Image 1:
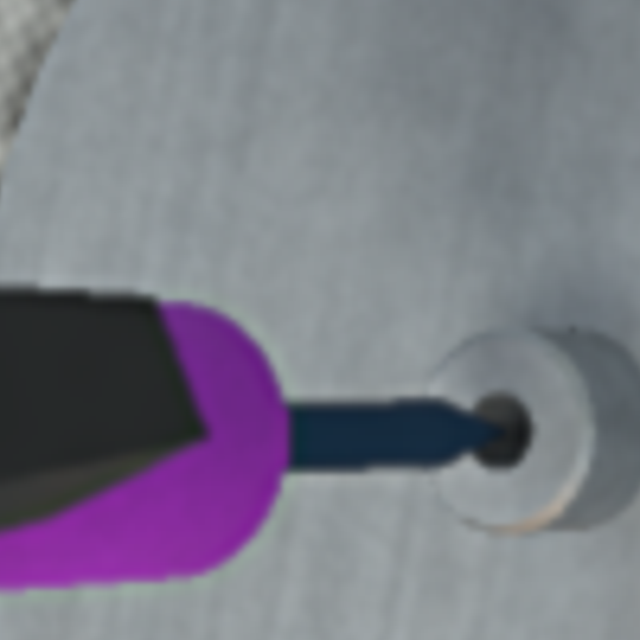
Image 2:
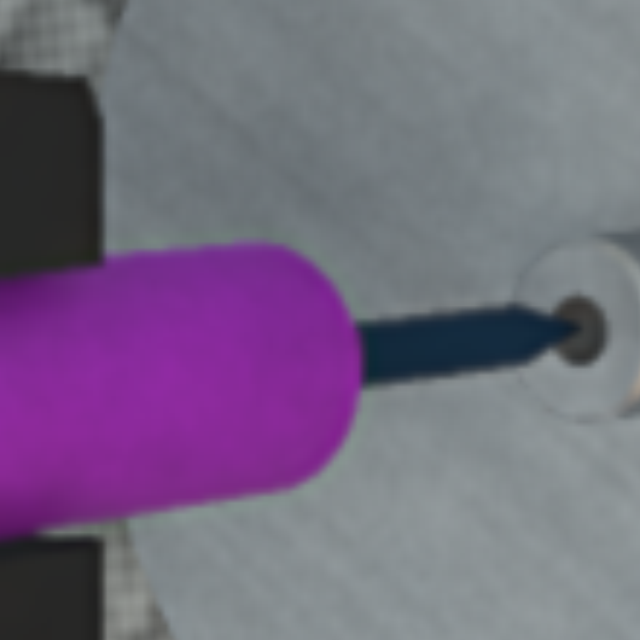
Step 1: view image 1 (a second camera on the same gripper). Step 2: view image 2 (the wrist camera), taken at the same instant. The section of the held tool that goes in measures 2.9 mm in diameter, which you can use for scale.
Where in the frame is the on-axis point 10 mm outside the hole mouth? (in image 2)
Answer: x=432, y=350
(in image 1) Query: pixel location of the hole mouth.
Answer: x=499, y=431
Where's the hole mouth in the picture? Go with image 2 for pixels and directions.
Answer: x=578, y=331
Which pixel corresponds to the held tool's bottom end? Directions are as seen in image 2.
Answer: x=577, y=327
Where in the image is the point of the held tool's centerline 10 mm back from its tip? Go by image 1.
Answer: x=349, y=435
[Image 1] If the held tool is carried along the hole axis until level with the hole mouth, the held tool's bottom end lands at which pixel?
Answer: x=502, y=431
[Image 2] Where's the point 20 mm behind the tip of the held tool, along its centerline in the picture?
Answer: x=268, y=366
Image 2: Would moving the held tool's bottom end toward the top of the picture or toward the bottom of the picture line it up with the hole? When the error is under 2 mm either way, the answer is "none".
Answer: none
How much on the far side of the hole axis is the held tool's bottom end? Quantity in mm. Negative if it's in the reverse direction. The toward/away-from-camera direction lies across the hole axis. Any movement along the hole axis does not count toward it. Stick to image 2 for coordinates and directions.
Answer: 0
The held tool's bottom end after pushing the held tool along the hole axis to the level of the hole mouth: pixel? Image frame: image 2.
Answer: x=579, y=327
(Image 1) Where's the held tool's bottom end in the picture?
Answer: x=500, y=432
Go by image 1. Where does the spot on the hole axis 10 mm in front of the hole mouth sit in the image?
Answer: x=347, y=435
